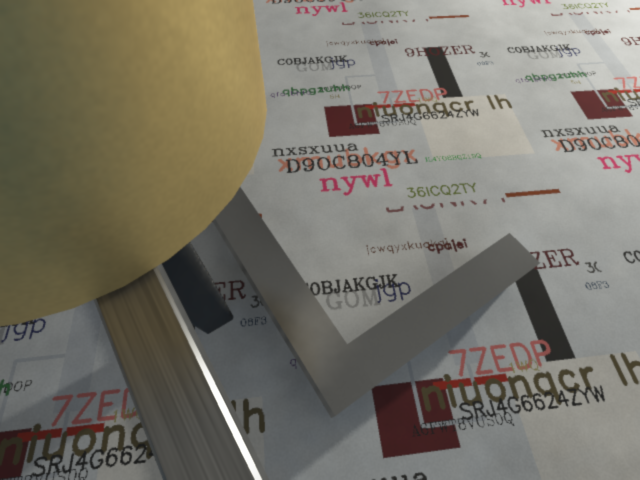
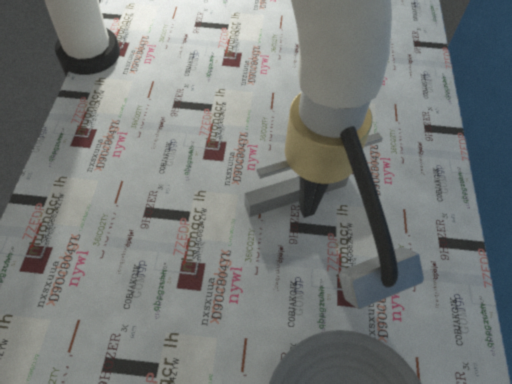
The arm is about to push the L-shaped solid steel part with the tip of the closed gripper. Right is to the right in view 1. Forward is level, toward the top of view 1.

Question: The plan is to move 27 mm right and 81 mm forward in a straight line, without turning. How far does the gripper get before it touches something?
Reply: About 18 mm
